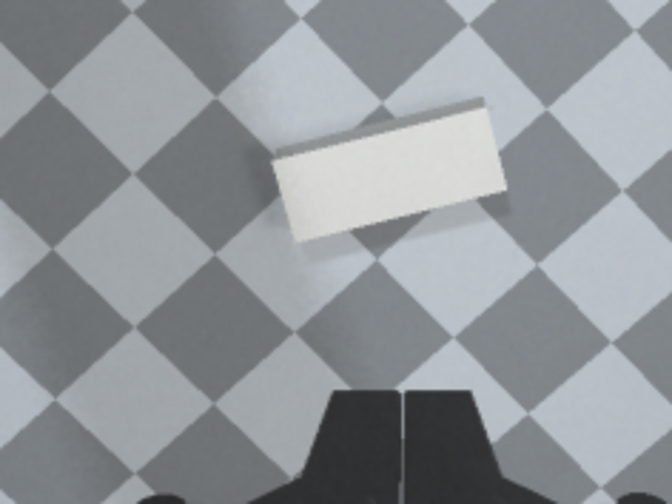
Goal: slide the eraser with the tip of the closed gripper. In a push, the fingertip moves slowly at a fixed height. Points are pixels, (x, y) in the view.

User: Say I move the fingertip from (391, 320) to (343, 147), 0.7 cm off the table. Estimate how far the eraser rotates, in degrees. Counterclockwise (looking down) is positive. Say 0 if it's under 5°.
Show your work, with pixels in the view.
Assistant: In the view, it goes mostly up.
The center of mass is at (390, 168).
The push's line passes left of the center of mass.
Pushing up, left of the center of mass, turns it clockwise.
Answer: -39
